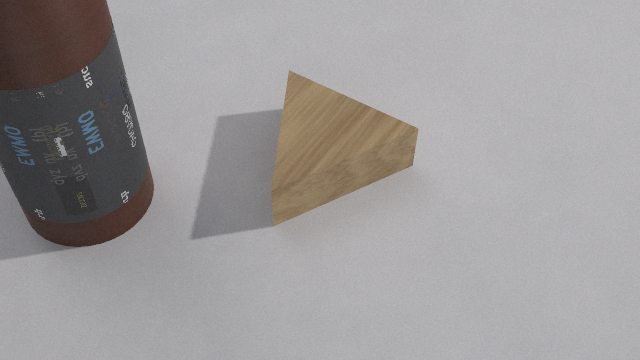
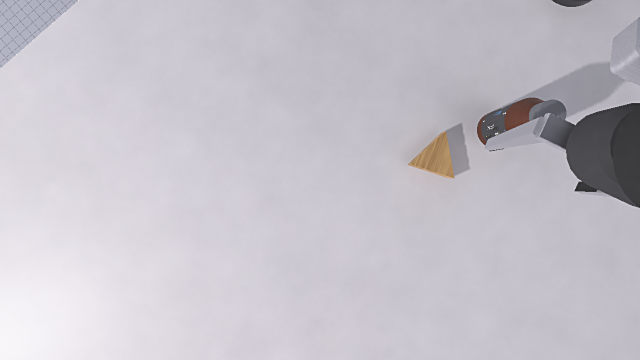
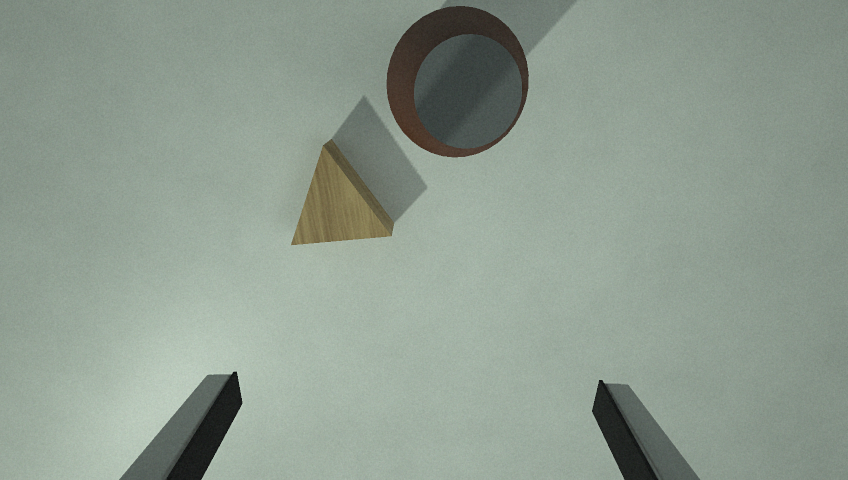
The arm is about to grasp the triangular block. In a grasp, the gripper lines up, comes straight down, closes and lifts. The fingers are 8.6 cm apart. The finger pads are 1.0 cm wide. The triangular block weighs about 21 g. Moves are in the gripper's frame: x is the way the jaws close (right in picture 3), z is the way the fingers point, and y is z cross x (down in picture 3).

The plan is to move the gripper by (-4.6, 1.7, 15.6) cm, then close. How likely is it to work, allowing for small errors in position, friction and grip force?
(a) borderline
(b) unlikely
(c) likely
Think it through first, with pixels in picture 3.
Open fingertips: (272, 223) and (416, 227)
Their height above the table: 1.2 cm
Way in: clear.
The fingers overlap it by 1.0 cm from their tips.
Width at the pads: 5.6 cm
Once gripped, the pads press on it about 10° from head-on.
Weight: about 21 g
Center of mass: (339, 204), 1.5 cm horizontally from the middle of where it's gripped
The pads can hold that.
Answer: c

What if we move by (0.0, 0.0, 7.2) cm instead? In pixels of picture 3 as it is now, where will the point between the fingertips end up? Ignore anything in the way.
(421, 262)

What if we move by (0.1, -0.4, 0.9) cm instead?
(421, 355)
